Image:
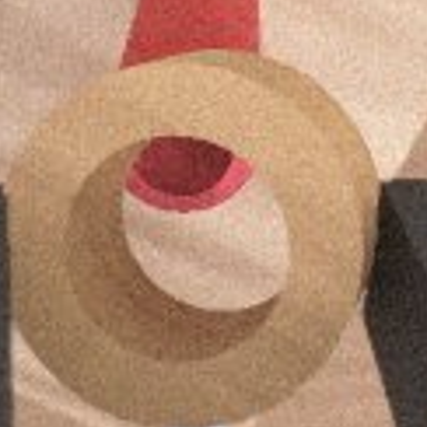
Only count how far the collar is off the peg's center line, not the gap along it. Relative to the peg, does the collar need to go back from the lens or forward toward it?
Forward toward the lens, 3.2 mm.
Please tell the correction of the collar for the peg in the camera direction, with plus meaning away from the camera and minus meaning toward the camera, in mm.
-3.2 mm
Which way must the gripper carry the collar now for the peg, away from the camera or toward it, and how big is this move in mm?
Toward the camera, 3.2 mm.
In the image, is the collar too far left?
No
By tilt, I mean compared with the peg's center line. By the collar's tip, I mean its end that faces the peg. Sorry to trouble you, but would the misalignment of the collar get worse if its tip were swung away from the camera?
Yes
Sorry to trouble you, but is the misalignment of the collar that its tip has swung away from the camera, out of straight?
Yes
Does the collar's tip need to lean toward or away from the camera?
It needs to lean toward the camera.
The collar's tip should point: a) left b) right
a
